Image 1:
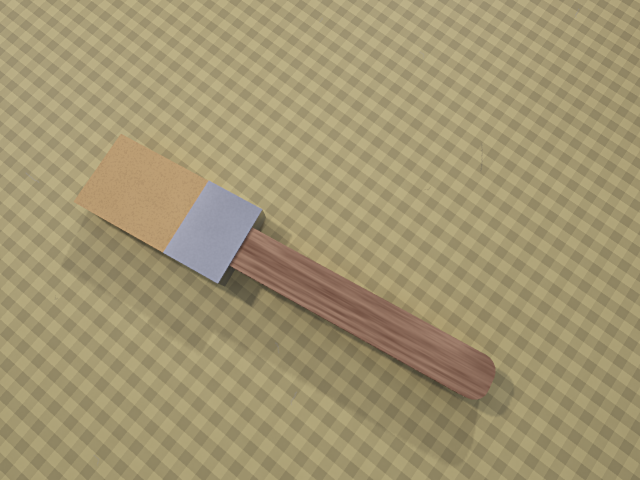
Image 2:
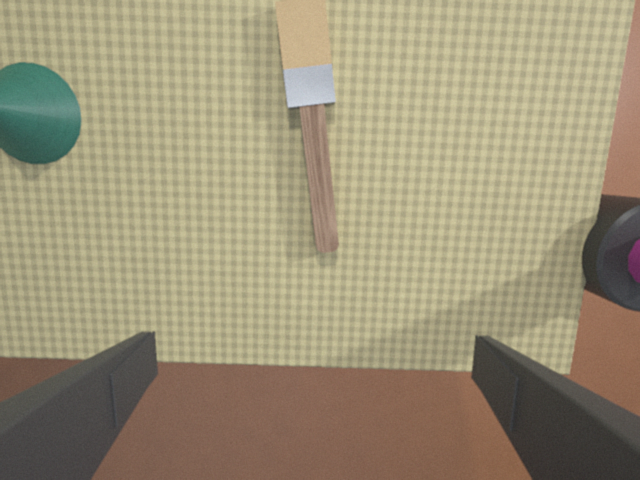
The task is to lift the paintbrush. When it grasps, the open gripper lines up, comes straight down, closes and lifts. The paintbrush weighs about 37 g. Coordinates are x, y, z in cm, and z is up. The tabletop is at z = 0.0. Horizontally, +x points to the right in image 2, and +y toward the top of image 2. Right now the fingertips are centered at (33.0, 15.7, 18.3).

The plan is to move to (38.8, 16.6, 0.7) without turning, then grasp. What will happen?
A finger hits the paintbrush on the way in.

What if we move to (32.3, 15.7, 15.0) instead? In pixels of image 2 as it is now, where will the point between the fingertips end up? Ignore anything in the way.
(300, 317)

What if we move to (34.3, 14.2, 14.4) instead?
(344, 342)
